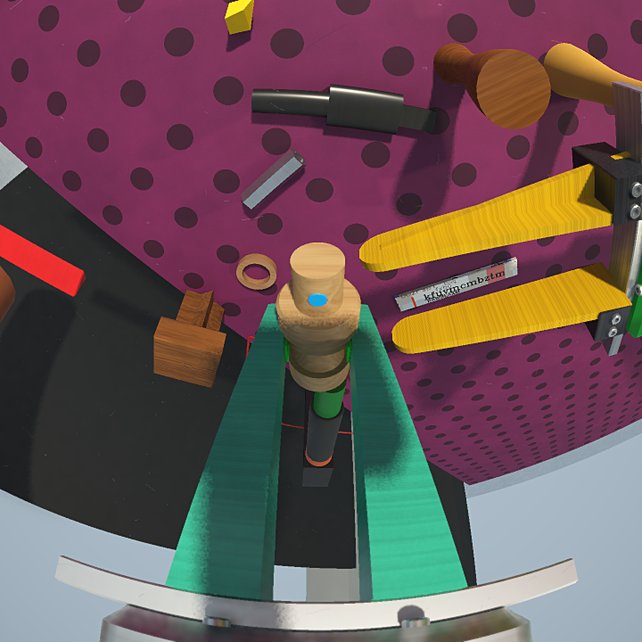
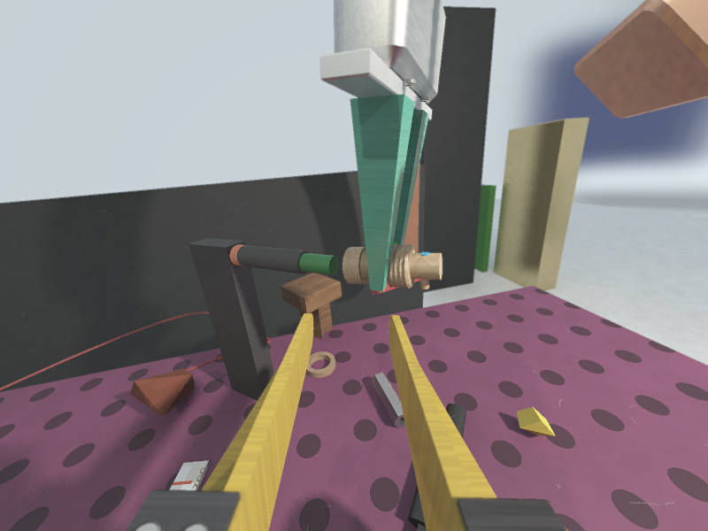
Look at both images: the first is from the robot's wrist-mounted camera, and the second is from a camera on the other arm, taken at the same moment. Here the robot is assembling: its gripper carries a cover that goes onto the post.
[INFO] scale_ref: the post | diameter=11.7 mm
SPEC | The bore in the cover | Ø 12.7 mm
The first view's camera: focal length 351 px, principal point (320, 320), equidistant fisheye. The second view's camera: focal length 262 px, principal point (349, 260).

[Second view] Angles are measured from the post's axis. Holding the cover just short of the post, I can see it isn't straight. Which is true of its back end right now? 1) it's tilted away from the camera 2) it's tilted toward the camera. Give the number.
1
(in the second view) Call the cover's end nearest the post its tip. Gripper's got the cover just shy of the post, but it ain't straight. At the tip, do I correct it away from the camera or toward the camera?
Away
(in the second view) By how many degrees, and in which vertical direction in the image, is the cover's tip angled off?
5° down
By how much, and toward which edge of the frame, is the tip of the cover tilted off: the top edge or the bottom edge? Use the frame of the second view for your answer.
5° toward the bottom edge
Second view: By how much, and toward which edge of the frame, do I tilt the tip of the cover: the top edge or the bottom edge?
5° toward the top edge
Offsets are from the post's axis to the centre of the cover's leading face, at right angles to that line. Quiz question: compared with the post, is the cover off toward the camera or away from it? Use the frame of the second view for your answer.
Away from it
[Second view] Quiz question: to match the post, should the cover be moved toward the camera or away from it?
Toward it
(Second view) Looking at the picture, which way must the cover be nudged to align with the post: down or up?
Down
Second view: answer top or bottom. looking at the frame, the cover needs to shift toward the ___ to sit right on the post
bottom
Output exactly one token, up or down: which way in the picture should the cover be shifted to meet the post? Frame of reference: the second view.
down
